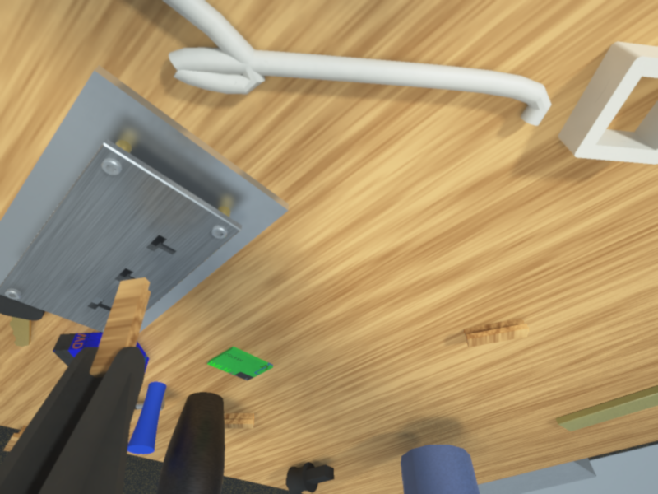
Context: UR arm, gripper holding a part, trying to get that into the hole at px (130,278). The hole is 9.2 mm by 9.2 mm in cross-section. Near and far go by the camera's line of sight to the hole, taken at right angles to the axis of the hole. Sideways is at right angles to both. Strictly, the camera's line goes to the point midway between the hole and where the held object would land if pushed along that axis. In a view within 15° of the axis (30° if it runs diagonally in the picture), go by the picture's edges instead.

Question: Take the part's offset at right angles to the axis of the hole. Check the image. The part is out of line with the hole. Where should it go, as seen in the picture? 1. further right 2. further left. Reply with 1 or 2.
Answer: 2
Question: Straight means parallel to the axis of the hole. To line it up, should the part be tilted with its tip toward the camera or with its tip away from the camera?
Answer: Tilt it 6° with its tip away from the camera.
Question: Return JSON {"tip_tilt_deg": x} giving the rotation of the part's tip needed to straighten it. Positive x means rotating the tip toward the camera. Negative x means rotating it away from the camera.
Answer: {"tip_tilt_deg": -6}
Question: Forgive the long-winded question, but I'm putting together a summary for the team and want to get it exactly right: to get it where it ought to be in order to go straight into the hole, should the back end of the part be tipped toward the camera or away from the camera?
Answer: Toward
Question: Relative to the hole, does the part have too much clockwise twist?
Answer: Yes.
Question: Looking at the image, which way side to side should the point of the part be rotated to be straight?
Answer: Right
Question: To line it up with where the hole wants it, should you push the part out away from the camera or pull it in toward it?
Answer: Push out
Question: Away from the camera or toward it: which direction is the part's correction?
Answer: Away from the camera.
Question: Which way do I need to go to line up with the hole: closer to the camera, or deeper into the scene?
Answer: Deeper into the scene.
